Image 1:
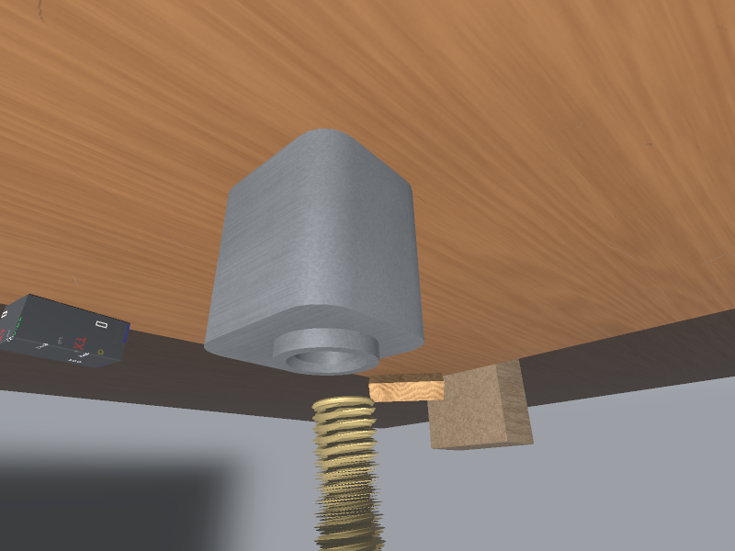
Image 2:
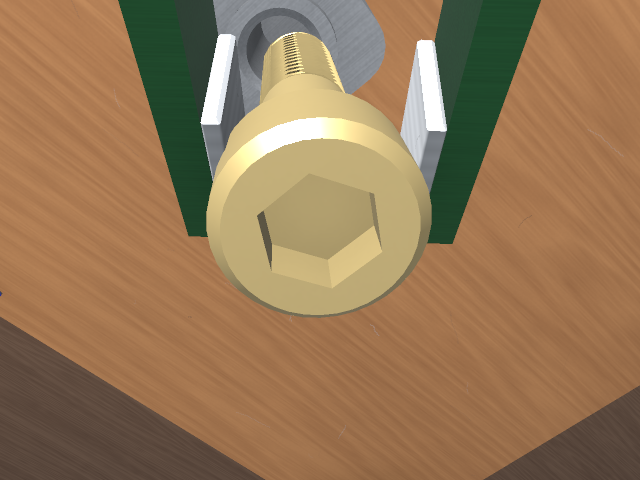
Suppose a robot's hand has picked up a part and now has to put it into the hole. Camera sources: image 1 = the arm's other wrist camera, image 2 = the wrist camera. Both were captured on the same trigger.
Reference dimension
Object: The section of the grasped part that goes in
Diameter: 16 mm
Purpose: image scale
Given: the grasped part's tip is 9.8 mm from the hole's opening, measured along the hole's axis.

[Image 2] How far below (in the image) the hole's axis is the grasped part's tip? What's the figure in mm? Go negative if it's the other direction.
1

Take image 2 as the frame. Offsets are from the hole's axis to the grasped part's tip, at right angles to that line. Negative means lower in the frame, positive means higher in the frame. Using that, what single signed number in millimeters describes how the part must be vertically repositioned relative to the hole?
+1 mm

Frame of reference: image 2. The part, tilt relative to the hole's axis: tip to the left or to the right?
left

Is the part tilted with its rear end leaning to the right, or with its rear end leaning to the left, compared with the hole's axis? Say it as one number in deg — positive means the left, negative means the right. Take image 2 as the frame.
-3

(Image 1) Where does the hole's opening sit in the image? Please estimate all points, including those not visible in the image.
[326, 362]

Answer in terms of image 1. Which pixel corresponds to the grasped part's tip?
[343, 402]

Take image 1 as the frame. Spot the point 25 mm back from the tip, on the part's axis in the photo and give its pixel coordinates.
[349, 516]

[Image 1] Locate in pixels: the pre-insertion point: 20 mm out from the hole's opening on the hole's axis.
[324, 445]

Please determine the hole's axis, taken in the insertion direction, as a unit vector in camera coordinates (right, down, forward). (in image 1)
[-0.02, -0.89, 0.45]

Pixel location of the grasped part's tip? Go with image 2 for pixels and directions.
[298, 67]

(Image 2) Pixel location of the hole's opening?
[280, 54]

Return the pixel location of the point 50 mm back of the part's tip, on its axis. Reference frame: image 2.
[308, 143]

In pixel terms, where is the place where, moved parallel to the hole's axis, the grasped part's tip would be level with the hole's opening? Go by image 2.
[299, 57]

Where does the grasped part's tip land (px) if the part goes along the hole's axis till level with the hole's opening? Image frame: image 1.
[343, 363]
